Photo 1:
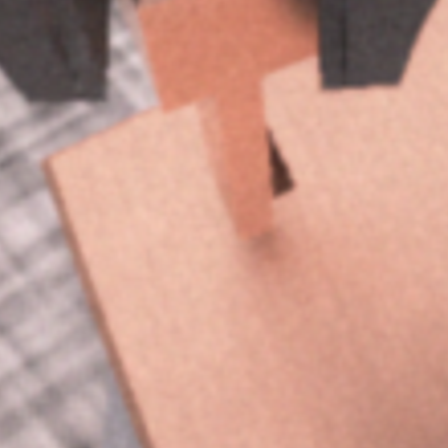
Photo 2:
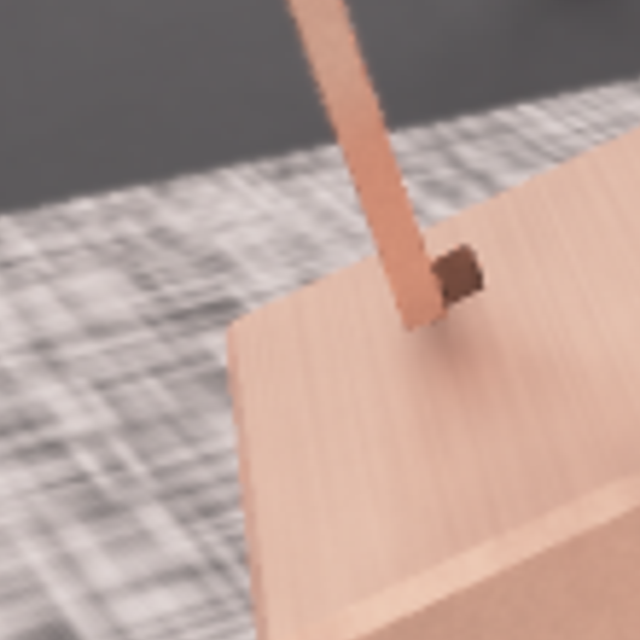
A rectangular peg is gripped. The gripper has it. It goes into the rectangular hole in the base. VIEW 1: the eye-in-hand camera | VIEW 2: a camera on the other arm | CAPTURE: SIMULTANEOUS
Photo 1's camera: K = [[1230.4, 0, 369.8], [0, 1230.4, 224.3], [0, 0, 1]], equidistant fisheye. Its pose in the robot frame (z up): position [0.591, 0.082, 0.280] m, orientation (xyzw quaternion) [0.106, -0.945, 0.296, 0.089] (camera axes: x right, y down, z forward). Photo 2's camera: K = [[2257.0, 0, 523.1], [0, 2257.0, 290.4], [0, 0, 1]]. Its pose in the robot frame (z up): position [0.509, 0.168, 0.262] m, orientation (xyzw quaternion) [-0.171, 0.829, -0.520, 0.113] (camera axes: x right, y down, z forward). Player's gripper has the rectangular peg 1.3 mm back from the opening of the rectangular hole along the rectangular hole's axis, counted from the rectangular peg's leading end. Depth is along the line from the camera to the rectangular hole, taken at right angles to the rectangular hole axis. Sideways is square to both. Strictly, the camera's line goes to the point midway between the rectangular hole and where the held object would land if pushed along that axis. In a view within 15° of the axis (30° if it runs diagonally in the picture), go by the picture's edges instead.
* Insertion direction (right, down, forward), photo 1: [0.14, 0.41, 0.90]
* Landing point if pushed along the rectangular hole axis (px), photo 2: (426, 311)
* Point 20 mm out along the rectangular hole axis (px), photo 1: (214, 63)
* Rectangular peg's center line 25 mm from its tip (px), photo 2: (336, 62)
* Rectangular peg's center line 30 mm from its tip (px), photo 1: (222, 65)
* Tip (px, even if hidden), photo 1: (242, 198)
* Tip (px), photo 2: (420, 299)
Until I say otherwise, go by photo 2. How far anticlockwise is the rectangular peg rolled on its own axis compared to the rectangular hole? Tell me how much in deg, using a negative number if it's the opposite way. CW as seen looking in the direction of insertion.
0
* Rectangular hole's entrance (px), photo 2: (454, 275)
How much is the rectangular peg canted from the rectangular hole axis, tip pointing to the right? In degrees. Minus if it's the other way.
-7
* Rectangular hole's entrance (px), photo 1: (260, 160)
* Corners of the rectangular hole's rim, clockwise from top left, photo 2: (425, 263), (469, 242), (485, 287), (439, 309)
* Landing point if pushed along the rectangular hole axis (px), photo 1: (245, 204)
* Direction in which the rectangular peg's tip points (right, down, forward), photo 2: [0.25, 0.78, 0.57]
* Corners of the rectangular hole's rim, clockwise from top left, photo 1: (225, 133), (263, 116), (296, 187), (257, 205)
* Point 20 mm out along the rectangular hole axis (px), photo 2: (359, 90)
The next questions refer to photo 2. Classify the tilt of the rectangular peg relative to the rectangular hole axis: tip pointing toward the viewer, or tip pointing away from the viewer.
Away
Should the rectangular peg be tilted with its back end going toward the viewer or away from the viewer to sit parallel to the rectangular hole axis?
Away
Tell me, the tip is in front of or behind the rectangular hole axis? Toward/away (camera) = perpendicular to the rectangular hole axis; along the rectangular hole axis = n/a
In front
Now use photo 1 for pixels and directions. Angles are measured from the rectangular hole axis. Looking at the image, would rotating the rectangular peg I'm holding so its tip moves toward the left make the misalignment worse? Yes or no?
Yes
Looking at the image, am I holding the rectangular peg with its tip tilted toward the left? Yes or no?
Yes
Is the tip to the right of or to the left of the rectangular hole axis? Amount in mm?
Left, 3.6 mm
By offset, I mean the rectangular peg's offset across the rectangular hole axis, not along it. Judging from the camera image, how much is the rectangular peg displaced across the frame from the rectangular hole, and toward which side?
3.6 mm toward the left
